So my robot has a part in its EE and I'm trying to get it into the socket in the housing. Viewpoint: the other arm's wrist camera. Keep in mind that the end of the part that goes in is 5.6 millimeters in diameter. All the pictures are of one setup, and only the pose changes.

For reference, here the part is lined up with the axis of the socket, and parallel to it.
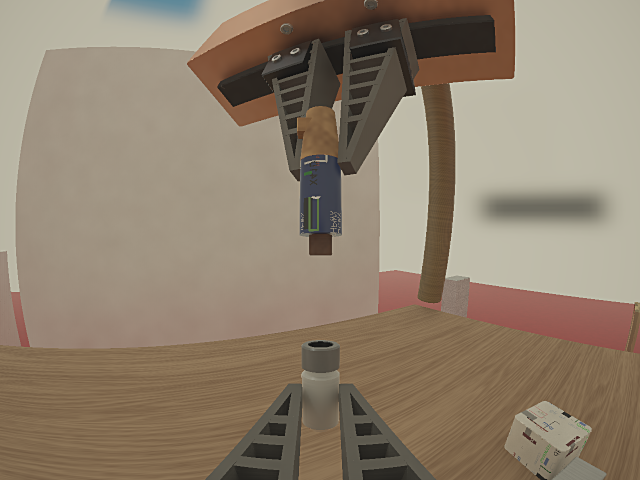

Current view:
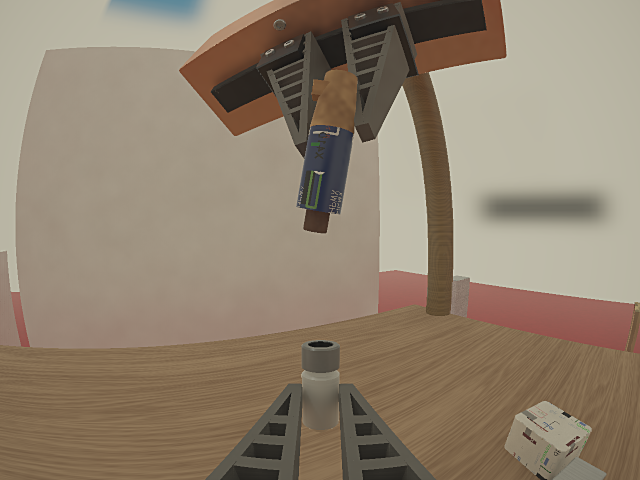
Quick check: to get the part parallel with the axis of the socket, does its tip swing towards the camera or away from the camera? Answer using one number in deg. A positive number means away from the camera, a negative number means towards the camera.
-13
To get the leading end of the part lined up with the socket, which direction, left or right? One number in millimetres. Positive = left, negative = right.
-1.4
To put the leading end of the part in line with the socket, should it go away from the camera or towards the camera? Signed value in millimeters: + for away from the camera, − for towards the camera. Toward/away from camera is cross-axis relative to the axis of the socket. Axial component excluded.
3.3
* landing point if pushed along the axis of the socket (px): [314, 347]

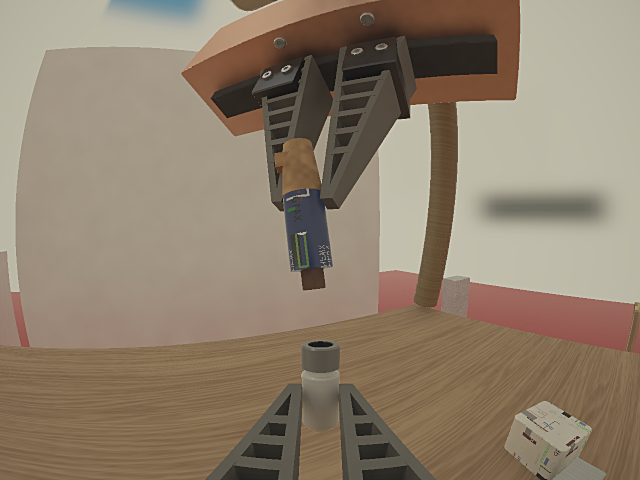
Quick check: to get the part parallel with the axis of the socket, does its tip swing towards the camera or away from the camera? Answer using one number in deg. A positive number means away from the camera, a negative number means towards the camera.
3
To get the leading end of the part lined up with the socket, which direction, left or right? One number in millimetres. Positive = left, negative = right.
-1.5
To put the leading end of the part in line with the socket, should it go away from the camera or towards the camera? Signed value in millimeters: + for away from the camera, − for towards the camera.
-0.2
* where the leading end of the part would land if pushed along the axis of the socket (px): [314, 344]

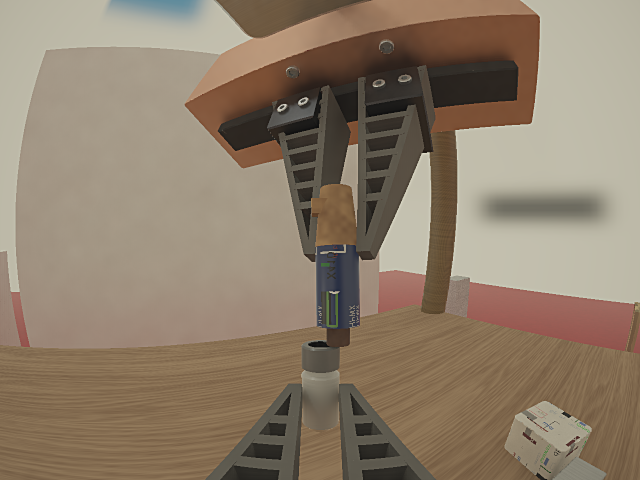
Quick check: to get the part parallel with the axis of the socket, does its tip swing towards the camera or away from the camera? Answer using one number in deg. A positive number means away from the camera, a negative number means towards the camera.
2
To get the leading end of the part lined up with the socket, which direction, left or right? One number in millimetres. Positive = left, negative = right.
4.3
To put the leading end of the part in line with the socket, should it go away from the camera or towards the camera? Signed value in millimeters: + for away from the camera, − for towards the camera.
1.2
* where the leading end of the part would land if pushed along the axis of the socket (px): [338, 345]

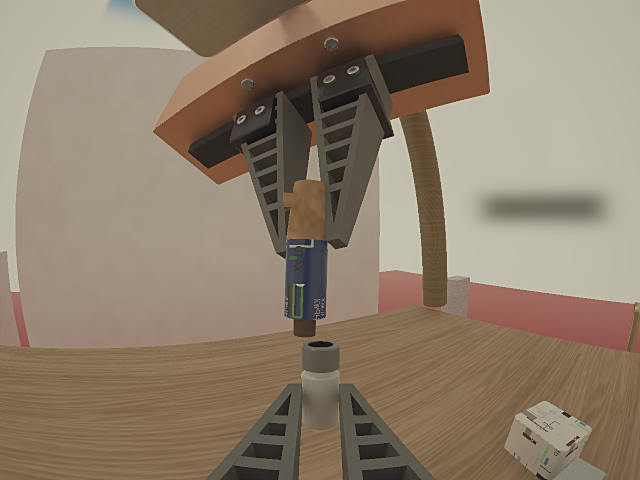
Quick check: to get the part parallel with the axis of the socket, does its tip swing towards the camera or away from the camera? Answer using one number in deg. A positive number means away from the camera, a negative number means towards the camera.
-1
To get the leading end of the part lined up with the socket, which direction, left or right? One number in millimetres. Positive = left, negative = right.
-4.0
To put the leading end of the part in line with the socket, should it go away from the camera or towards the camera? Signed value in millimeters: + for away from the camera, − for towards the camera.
-2.1
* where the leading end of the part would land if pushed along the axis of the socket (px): [304, 342]

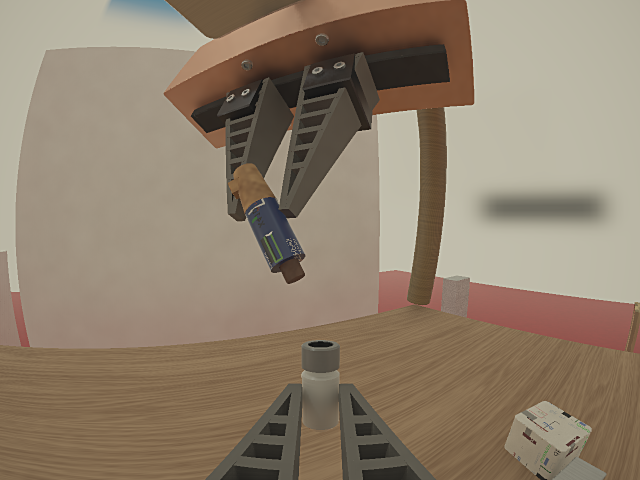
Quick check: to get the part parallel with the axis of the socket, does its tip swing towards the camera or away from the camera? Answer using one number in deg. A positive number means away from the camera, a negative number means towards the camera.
15
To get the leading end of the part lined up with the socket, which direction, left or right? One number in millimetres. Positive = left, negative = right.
-6.2
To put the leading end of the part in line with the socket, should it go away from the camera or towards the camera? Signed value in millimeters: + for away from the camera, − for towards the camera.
-7.7
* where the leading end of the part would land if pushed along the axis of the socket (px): [296, 337]

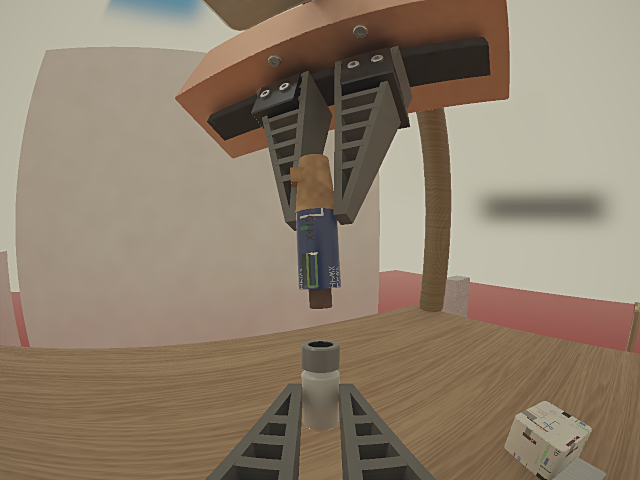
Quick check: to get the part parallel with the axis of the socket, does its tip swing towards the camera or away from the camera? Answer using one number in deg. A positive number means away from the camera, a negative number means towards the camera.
2
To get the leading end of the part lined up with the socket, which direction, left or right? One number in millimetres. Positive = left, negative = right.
0.1
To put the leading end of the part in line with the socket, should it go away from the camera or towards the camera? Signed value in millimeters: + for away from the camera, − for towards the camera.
-1.2
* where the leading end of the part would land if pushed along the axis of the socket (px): [320, 343]

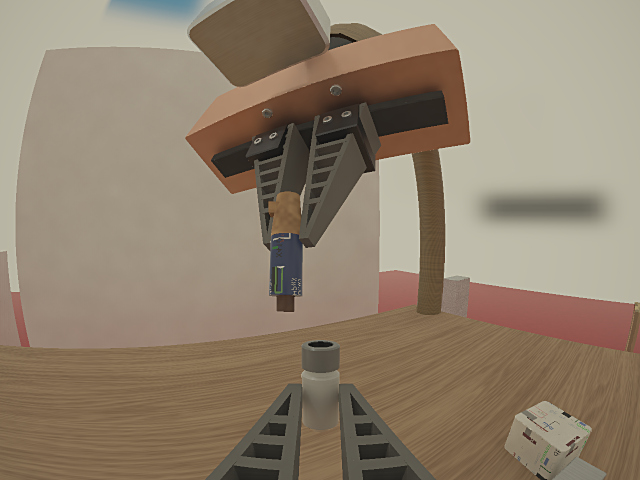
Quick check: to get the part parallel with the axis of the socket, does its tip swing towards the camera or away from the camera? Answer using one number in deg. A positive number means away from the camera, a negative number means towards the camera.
10
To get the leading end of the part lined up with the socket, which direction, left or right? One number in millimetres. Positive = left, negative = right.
-9.5
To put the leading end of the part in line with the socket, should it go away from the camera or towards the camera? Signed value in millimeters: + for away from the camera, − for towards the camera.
-19.1
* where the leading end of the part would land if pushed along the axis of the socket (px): [285, 328]
